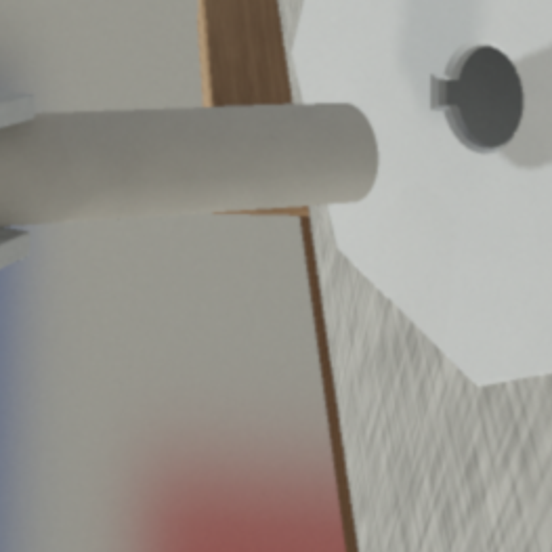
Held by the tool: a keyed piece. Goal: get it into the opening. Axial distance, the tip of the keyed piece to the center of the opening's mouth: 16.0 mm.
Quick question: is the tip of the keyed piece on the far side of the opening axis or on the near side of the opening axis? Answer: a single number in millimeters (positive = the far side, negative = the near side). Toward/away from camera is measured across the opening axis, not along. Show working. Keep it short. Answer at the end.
Tip at [346, 152], opening at [480, 96]
Gap along the axis ≈ 16.0 mm
Pushed straight in, it lands at [430, 149]
Its miss has a component of 53.8 px to the far side
Scale that way ≈ 4.47 px/mm
Offset = 53.8 / 4.47 = 12.0 mm
Answer: 12.0

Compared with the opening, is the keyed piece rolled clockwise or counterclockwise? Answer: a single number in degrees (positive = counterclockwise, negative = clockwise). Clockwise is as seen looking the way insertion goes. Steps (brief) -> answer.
Across its tip, its midline runs from [345, 201] to [348, 103]
Matched to the opening, that would run from [347, 201] to [346, 102]
So it's rolled about 4° clockwise
Answer: -4
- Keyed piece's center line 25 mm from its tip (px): [205, 159]
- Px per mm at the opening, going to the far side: 4.7
